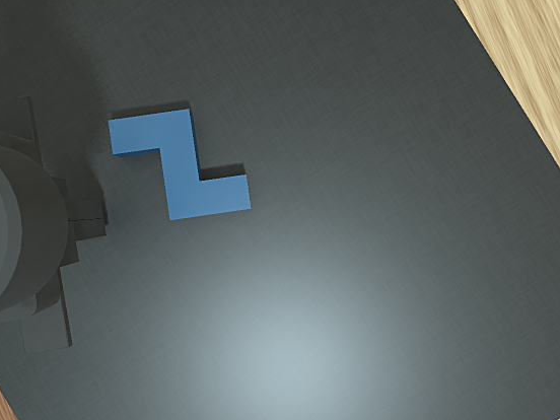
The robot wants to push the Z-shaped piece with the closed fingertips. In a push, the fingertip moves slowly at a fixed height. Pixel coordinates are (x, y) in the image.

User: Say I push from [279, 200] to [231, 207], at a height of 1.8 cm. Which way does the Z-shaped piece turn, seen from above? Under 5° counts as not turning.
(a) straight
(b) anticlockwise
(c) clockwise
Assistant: c
